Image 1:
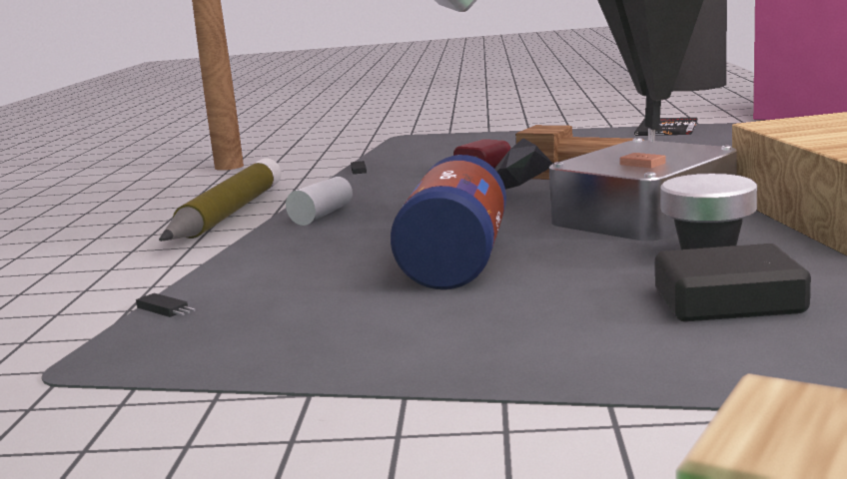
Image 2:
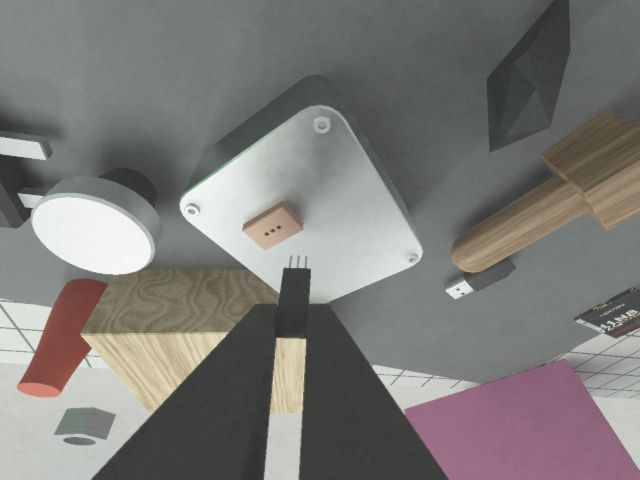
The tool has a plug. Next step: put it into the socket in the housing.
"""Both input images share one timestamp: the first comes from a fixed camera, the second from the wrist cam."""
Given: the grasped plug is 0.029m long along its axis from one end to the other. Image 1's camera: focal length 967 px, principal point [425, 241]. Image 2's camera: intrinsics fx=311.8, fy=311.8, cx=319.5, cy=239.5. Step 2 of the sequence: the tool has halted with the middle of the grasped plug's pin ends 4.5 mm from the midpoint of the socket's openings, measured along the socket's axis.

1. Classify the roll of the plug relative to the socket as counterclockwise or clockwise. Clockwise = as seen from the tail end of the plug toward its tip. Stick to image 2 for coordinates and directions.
Clockwise
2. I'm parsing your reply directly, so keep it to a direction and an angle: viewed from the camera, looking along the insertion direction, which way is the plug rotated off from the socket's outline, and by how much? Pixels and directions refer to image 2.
clockwise 33°
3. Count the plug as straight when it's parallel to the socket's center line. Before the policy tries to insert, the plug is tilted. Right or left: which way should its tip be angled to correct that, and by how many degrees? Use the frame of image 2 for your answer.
Left, 4 degrees
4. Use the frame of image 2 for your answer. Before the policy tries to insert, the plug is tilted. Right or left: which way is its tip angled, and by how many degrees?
Right, 4 degrees
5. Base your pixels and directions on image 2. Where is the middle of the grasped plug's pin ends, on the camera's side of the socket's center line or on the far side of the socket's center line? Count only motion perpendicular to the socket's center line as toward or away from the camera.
Far side
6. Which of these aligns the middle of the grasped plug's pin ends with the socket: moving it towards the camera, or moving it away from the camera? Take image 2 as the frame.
Towards
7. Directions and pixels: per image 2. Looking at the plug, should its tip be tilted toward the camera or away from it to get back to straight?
away
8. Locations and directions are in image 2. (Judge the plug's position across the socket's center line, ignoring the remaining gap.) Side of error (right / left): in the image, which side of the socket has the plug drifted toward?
Right
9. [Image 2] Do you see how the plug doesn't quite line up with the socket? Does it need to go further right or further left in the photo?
It needs to go further left.
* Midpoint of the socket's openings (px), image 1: [642, 156]
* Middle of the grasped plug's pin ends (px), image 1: [651, 141]
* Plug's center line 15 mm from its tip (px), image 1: [653, 108]
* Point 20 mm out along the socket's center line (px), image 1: [641, 111]
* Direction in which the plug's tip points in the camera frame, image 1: [0.02, 0.94, 0.34]
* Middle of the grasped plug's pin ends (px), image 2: [298, 256]
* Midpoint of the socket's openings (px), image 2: [272, 231]
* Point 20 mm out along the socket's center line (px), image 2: [268, 278]
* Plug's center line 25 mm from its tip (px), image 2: [291, 323]
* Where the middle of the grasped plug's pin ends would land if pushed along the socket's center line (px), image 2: [298, 247]
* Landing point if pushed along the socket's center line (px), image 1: [651, 151]
